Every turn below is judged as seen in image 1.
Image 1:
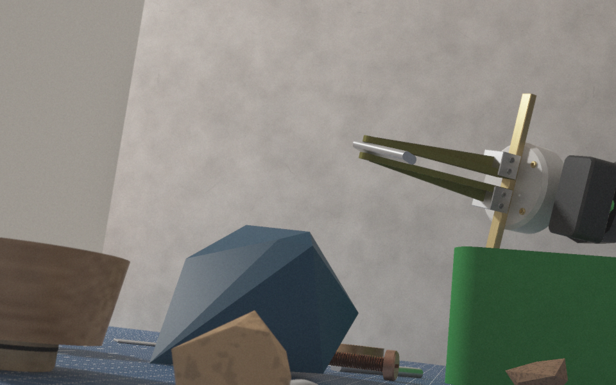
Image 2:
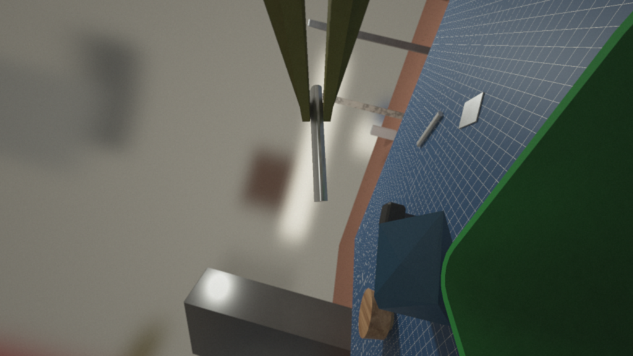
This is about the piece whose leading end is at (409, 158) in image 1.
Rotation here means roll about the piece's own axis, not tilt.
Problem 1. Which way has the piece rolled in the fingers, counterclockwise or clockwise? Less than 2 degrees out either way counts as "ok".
clockwise
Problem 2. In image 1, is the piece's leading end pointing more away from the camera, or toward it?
toward
